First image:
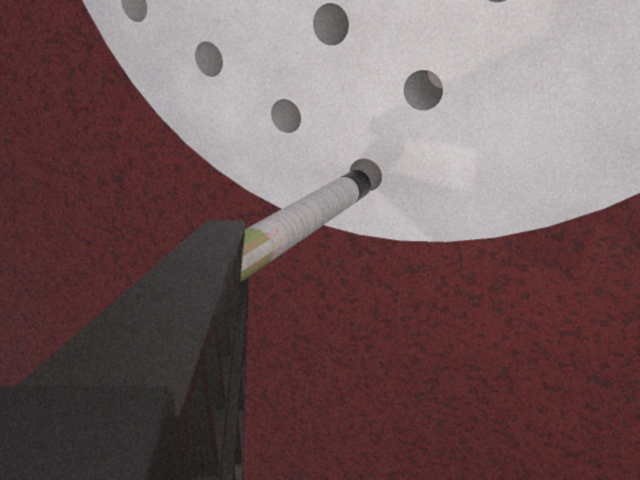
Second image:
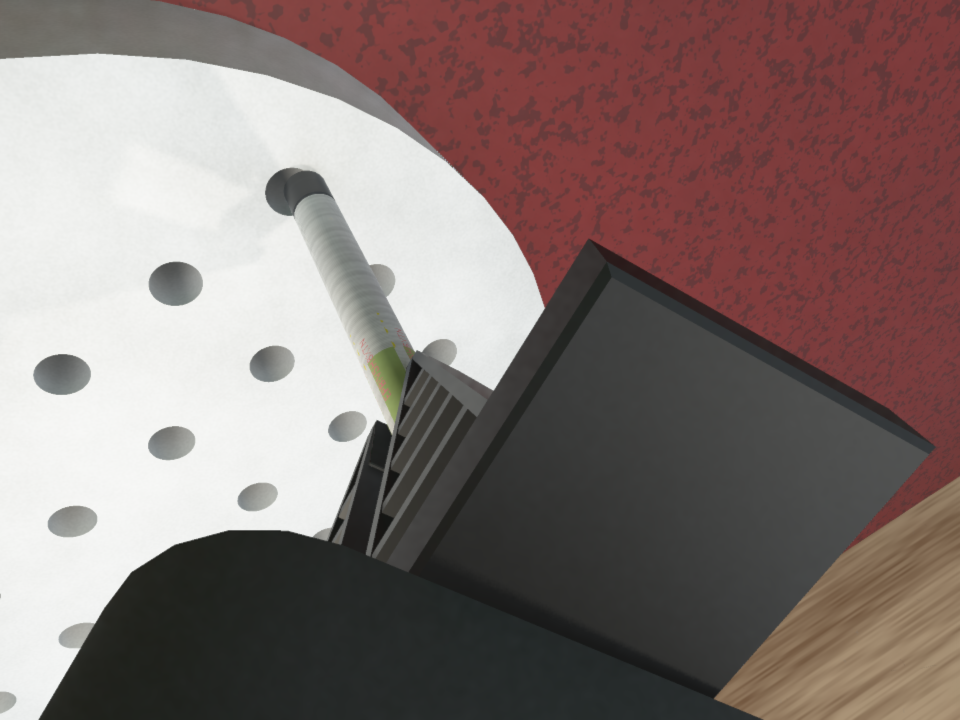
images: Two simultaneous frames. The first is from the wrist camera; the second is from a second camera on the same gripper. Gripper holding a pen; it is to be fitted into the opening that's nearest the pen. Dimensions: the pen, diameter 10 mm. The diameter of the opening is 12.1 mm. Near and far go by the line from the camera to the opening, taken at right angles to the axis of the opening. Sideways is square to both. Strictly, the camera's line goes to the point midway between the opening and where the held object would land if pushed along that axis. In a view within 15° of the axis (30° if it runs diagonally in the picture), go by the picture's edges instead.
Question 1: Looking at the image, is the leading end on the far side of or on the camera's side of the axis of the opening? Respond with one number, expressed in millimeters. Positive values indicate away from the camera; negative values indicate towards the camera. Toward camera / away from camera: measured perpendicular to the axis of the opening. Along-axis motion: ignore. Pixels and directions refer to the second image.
-0.3
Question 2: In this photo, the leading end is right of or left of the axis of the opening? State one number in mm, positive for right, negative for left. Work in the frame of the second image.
3.1
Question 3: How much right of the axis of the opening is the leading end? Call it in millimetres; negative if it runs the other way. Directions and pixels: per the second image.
3.1
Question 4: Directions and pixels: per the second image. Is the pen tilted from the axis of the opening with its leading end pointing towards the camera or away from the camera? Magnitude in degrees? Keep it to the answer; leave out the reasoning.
towards, 7°
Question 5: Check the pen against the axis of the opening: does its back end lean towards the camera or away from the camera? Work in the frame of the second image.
away
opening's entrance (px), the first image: (365, 175)
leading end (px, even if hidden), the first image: (358, 183)
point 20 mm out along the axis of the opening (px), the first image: (343, 198)
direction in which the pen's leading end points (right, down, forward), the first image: [0.48, -0.34, 0.81]
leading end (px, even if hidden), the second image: (304, 187)
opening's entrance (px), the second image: (291, 192)
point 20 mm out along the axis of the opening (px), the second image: (313, 230)
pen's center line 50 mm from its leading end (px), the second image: (371, 325)
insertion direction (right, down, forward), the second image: [-0.41, -0.57, 0.71]
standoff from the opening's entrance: 1.7 mm
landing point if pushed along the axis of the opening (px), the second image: (302, 184)
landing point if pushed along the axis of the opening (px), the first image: (360, 181)
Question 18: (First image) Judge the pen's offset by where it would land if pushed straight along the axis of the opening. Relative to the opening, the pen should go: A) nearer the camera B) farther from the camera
A
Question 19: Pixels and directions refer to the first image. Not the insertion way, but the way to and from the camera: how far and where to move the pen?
3.1 mm closer to the camera
